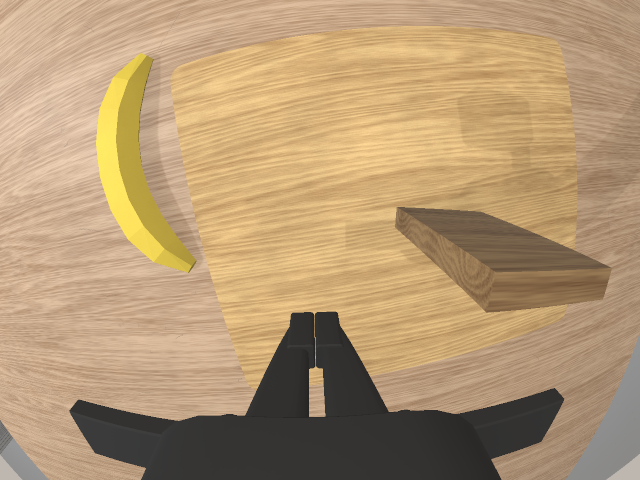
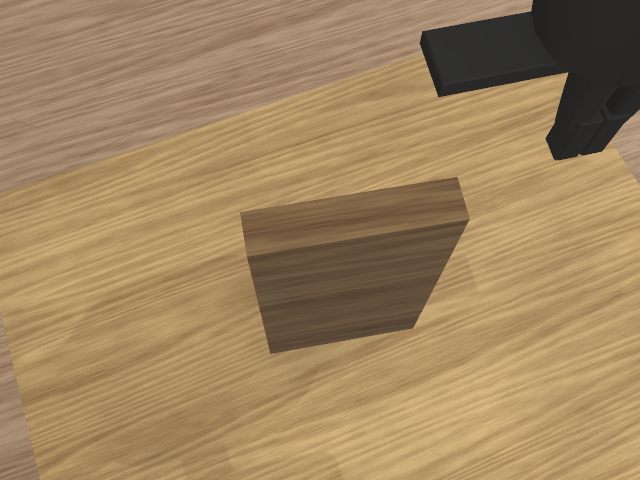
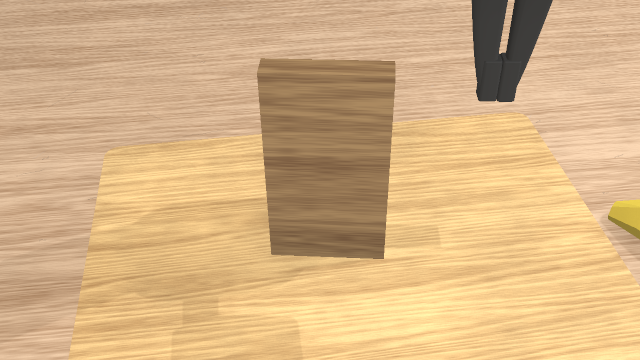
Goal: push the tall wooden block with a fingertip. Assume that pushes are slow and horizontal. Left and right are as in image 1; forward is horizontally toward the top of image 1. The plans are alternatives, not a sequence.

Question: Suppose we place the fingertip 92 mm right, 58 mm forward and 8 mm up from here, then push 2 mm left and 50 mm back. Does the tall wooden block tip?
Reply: Yes.

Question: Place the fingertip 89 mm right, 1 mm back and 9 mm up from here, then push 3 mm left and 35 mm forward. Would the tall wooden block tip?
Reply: Yes
